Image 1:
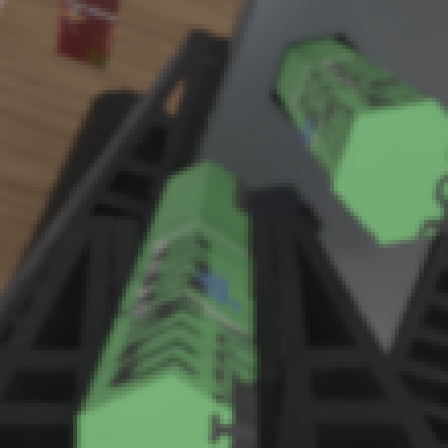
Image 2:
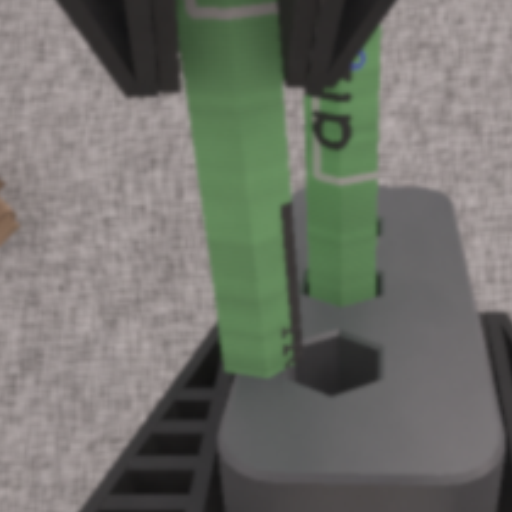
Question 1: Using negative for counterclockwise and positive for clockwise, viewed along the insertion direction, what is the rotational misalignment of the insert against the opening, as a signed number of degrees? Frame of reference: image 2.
-14.2°
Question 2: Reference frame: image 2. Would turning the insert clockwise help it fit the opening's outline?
Yes.
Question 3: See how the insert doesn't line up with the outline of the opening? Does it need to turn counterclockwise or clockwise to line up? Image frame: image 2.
clockwise
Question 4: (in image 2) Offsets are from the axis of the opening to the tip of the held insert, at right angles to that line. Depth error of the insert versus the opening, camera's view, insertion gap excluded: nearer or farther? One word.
farther
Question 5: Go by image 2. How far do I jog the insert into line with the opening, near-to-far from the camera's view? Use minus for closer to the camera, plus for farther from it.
-2.5 mm
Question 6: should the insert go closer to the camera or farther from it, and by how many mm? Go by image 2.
closer to the camera, 2.5 mm
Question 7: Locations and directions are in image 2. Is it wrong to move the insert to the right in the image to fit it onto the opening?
No
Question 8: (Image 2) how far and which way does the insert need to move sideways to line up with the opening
10.1 mm right
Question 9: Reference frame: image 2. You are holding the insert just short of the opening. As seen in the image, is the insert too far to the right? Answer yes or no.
No
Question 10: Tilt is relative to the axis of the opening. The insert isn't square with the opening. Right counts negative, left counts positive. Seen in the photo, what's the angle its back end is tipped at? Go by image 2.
1.9°
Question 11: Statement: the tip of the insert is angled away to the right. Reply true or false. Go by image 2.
true
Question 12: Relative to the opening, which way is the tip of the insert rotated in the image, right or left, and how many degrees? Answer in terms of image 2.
Right, 1.9 degrees
